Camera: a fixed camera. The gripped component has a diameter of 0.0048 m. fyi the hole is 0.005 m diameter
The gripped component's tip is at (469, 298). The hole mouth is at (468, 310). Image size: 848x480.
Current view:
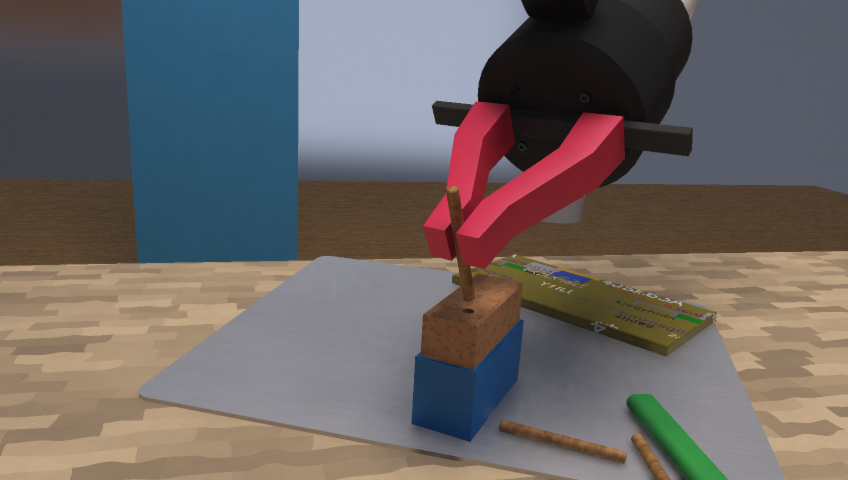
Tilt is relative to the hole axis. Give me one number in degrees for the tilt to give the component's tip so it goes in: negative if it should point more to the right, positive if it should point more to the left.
+11°
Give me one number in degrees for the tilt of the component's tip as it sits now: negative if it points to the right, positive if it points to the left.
-11°
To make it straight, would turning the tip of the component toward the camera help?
Yes
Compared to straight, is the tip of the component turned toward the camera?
No
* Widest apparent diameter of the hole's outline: 12 px
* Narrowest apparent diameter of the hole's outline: 4 px
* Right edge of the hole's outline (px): (474, 311)
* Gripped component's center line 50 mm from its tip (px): (452, 191)
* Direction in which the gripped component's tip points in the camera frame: [0.16, 0.83, 0.53]
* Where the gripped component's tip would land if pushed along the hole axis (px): (468, 311)
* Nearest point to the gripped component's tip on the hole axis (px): (469, 297)
